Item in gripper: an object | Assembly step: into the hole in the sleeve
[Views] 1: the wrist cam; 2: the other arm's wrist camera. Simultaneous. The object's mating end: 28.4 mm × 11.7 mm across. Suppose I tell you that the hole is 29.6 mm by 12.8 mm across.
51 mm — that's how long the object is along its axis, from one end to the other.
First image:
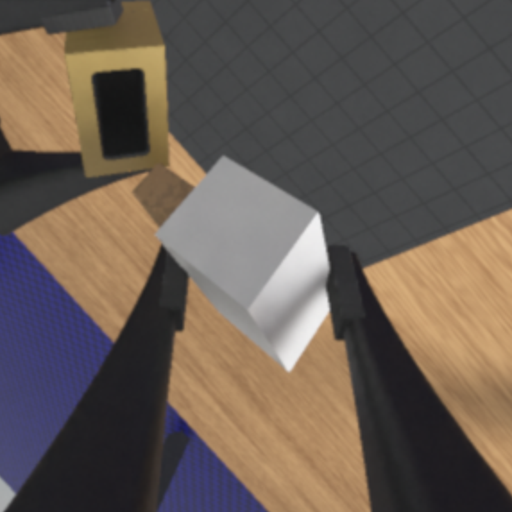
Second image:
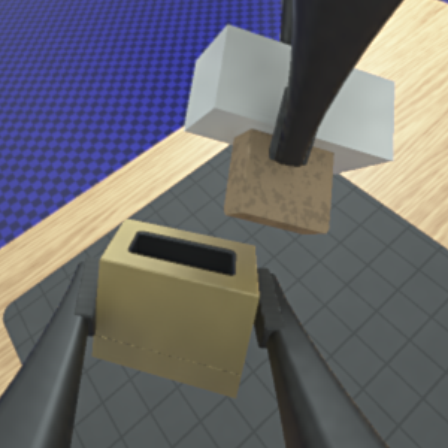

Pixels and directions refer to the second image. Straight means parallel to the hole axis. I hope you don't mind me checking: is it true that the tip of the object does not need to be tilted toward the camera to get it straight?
Yes
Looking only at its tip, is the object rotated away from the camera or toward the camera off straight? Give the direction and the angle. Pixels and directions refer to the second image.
Toward the camera, 34°
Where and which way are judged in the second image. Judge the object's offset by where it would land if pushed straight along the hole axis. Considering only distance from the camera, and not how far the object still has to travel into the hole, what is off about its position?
It is too far from the camera
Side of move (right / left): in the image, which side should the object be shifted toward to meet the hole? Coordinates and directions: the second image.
Left
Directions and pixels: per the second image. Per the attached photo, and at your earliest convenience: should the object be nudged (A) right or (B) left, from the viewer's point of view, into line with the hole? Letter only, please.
B
